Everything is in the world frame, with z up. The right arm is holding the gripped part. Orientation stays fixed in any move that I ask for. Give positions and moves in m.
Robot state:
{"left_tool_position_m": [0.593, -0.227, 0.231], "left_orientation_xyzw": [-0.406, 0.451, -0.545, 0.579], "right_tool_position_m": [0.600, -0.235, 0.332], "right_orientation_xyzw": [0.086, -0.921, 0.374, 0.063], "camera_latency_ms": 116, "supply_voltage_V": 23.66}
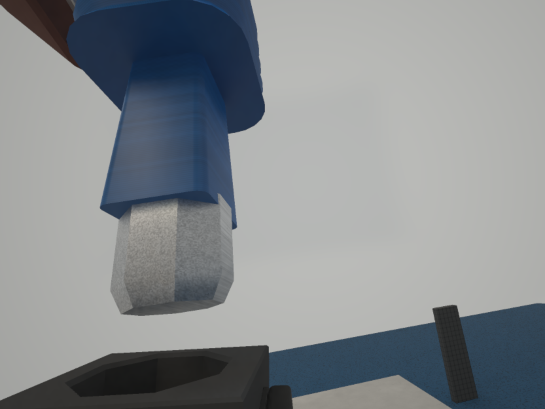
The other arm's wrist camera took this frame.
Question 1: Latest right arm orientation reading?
[0.086, -0.921, 0.374, 0.063]

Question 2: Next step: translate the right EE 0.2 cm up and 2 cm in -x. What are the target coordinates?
[0.580, -0.235, 0.334]
